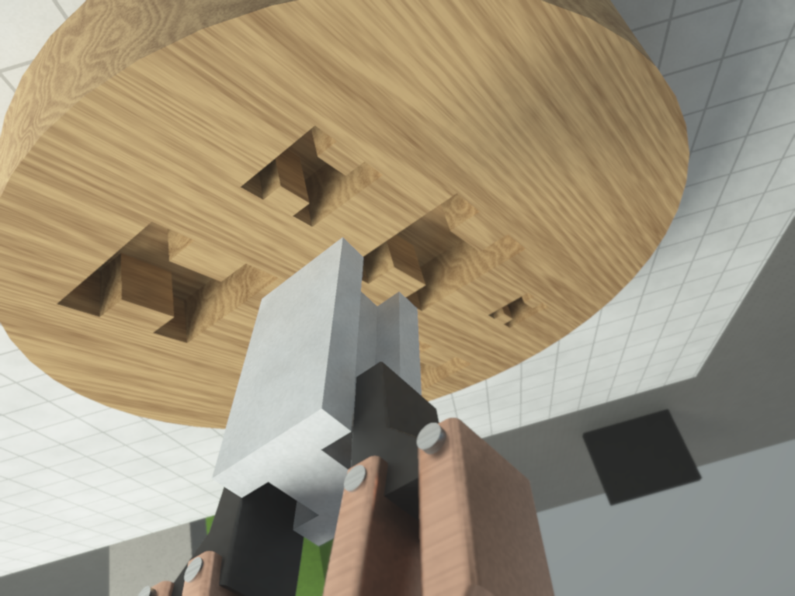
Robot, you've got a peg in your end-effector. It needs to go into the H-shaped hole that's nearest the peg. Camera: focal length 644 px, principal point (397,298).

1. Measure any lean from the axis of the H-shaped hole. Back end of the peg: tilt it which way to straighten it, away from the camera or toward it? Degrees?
Away from the camera, 23°
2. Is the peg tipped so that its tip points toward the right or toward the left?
Its tip points toward the right.
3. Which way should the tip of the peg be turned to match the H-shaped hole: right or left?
Left
